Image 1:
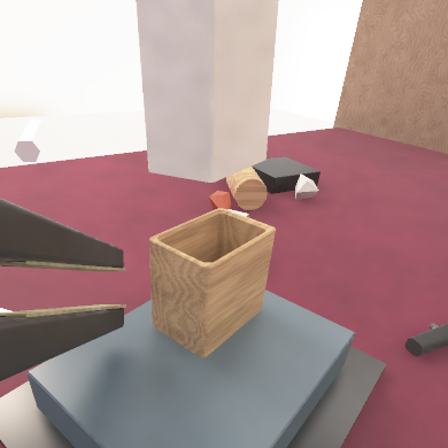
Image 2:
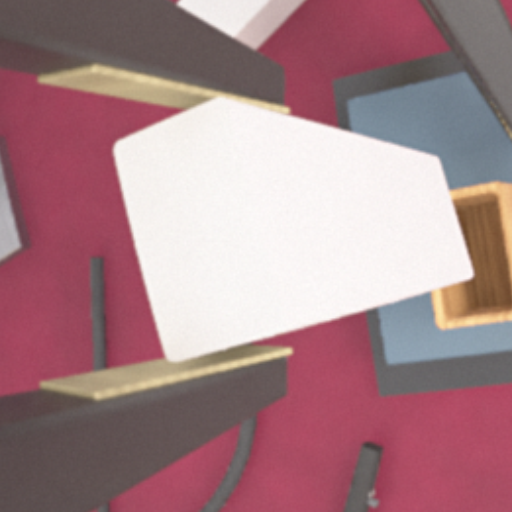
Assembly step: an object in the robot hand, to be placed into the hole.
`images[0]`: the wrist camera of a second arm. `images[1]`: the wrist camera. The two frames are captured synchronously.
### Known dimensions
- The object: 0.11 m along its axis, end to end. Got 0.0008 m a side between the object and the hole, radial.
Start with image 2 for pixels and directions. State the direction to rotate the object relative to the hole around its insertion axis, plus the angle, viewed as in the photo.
clockwise, 8°

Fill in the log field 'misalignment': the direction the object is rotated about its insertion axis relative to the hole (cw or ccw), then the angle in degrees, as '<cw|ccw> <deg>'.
ccw 8

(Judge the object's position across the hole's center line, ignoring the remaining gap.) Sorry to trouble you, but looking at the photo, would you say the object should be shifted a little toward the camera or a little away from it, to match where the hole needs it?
toward

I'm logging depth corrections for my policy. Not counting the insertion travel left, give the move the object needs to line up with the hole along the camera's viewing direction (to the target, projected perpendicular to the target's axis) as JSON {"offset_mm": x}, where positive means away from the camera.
{"offset_mm": -4.5}

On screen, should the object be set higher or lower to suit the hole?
lower

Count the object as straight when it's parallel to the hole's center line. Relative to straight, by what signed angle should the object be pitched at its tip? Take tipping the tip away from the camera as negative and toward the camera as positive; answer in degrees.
+5°

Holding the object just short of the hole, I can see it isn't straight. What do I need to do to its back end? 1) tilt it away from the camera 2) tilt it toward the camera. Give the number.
1

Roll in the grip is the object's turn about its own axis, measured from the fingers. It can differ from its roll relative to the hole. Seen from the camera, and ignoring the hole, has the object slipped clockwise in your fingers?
No

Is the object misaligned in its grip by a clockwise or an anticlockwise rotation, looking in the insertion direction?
Anticlockwise
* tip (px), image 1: (211, 165)
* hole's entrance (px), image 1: (215, 232)
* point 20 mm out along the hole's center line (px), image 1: (219, 177)
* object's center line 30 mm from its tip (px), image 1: (212, 43)
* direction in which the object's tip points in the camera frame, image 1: [-0.01, 0.87, 0.49]
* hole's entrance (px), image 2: (469, 256)
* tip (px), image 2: (419, 227)
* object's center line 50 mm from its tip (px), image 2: (349, 229)
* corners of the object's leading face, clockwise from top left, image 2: (366, 179), (437, 154), (474, 277), (402, 299)
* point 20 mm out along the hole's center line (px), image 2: (446, 259)
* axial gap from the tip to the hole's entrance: 26.7 mm
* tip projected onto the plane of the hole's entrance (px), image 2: (452, 227)
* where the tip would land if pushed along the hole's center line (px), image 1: (206, 245)
